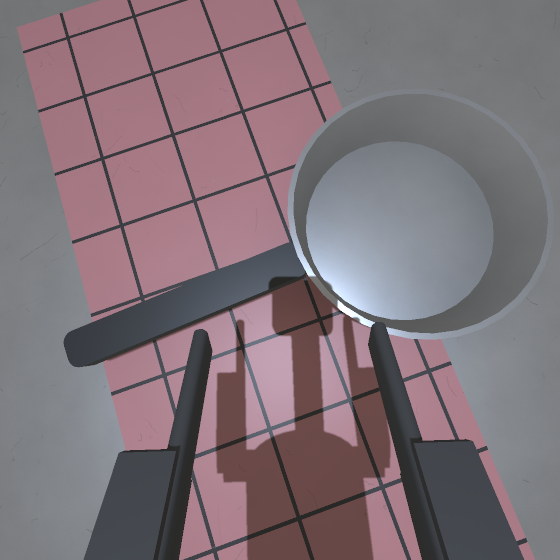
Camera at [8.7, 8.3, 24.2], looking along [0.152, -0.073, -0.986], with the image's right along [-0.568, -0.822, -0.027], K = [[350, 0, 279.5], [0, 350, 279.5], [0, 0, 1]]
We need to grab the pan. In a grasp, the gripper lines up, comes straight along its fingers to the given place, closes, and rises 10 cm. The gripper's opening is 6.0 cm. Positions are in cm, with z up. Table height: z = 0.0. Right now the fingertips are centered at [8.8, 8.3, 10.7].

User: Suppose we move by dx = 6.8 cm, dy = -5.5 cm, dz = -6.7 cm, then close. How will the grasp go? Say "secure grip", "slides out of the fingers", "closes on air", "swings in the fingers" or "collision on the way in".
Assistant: swings in the fingers

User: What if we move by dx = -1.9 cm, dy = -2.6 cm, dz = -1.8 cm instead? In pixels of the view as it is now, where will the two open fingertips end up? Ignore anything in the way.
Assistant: [295, 341] and [436, 335]

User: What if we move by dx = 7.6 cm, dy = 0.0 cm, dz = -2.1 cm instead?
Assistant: [134, 204] and [260, 198]
